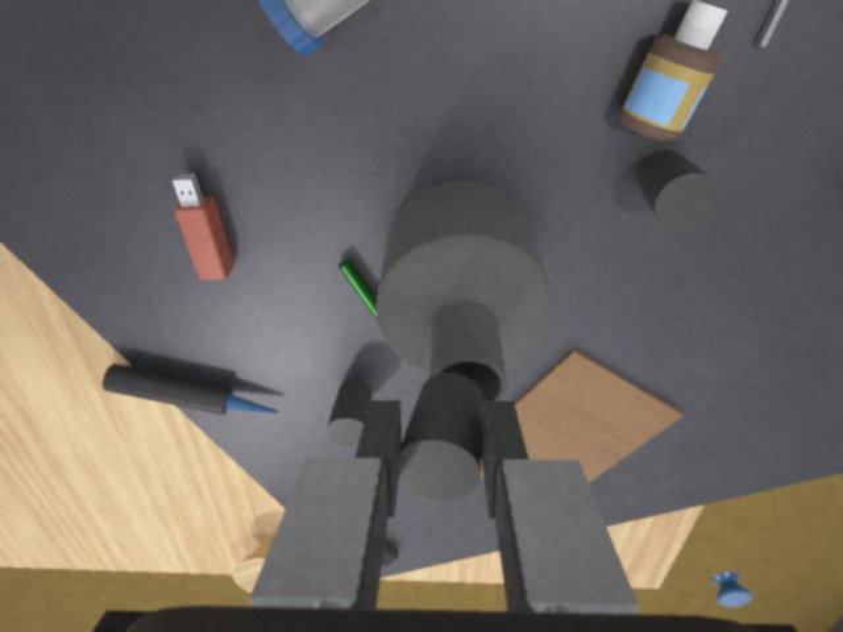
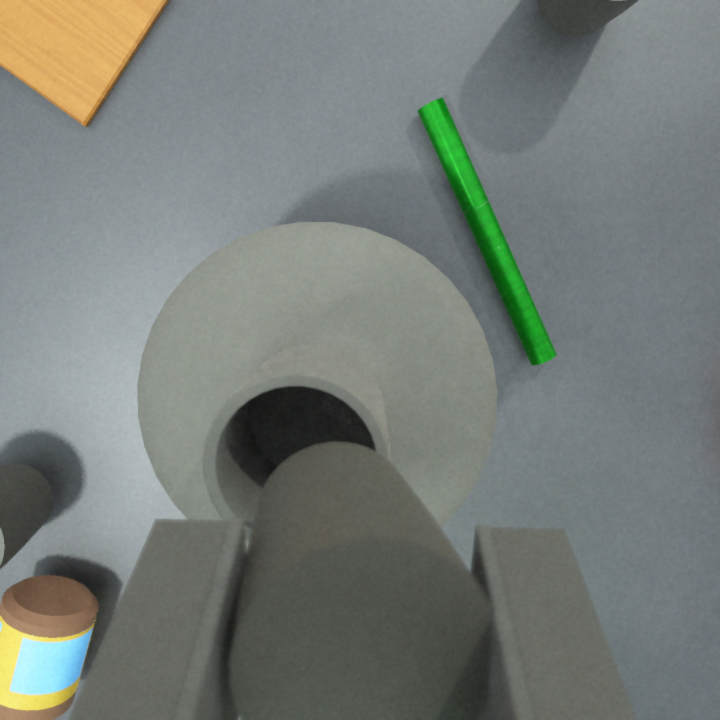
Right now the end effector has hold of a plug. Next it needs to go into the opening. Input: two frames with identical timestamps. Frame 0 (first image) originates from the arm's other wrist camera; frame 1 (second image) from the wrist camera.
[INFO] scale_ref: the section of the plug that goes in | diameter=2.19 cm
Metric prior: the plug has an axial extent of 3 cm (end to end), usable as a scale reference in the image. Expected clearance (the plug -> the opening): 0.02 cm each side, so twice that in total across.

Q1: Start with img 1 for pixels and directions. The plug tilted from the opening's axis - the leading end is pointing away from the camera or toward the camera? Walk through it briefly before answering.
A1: Leading end at (451, 396)
30 mm back along its center line: (438, 470)
If it were straight, that would be at (453, 476)
The difference has a component of 5.0 px toward the camera
At about 2.33 px/mm, that's 5.0 / 2.33 = 2.1 mm
Its tail end leans asin(2.1 / 30) = 4° that way, so its leading end points away from the camera
Answer: away
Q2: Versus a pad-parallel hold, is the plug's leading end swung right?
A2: yes
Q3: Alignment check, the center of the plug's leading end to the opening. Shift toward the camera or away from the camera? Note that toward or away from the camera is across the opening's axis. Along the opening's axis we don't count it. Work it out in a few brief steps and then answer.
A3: Img 1: leading end at (451, 396), opening at (468, 386)
Img 2: leading end at (334, 516), opening at (296, 465)
Let g be the gap along the axis, d the offset away from img 1's camera, and s the offset to the right in img 1
s ≈ -5.5 mm
In img 1 it looks 2.9 mm out along the axis: 0.7 g + 0.72 d + 0.02 s = 2.9
In img 2 it looks 4.4 mm out along the axis: 0.3 g - 0.9 d + 0.33 s = 4.4
Solving: g = 8.5 mm, d = -4.1 mm
Answer: away
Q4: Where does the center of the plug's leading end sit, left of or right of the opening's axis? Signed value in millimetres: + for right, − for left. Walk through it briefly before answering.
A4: Leading end at (451, 396), opening at (468, 386)
Gap along the axis ≈ 8.5 mm
Pushed straight in, it lands at (451, 378)
Its miss has a component of 16.6 px left
Scale that way ≈ 3.03 px/mm
Offset = 16.6 / 3.03 = 5.5 mm
Answer: -5.5
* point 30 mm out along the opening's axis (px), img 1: (472, 459)
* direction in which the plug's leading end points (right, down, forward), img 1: [0.17, -0.54, 0.83]
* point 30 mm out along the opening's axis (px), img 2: (266, 556)
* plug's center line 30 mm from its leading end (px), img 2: (367, 662)
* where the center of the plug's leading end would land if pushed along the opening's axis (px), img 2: (337, 493)
